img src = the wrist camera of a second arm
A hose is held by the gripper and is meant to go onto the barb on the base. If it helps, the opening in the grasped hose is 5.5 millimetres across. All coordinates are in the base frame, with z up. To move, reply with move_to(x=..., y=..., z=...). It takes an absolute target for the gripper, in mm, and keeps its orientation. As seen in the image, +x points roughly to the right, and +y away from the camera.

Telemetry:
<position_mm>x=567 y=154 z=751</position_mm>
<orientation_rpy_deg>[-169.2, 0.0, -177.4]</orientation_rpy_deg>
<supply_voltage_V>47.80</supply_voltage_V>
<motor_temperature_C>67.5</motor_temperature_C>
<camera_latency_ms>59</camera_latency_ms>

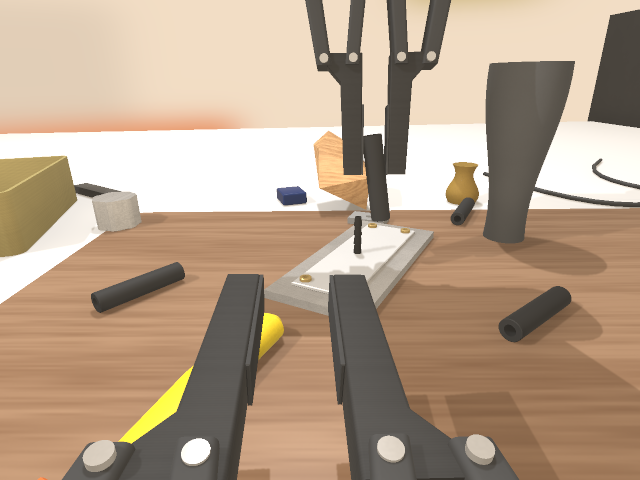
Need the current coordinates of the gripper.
x=567 y=154 z=751
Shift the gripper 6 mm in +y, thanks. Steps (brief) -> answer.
Now at x=567 y=154 z=751
Move by x=0 y=6 z=0
x: 567 + 0 = 567
y: 154 + 6 = 160
z: 751 + 0 = 751
Final answer: move_to(x=567, y=160, z=751)
